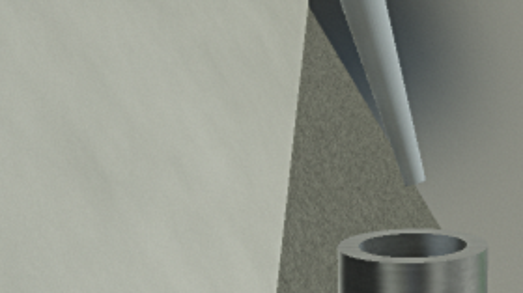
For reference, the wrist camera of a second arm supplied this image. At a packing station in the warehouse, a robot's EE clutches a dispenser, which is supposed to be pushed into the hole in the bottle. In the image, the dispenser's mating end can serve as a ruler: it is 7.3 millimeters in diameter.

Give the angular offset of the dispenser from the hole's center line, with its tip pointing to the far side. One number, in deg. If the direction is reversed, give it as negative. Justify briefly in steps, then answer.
If it were straight, the dispenser would be seen about 79° from end-on
It's seen about 81° from end-on
Its back end leans 81 - 79 = 2° to the far side, so its tip points to the near side
Answer: -2
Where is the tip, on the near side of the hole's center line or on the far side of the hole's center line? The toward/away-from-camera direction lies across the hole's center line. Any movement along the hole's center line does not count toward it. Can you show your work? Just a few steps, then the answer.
Tip at (415, 182), hole at (412, 245)
Gap along the axis ≈ 4.6 mm
Pushed straight in, it lands at (415, 249)
Its miss has a component of 4.3 px to the near side
Scale that way ≈ 3.23 px/mm
Offset = 4.3 / 3.23 = 1.3 mm
Answer: Near side
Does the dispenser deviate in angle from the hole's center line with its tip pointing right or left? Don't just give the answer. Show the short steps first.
Tip at (415, 182)
10 mm back along its center line: (373, 36)
If it were straight, that would be at (415, 30)
The difference has a component of 41.7 px left
At about 15.07 px/mm, that's 41.7 / 15.07 = 2.8 mm
Its back end leans asin(2.8 / 10) = 16° that way, so its tip points right
Answer: Right
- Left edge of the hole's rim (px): (358, 245)
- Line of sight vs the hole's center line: 77°
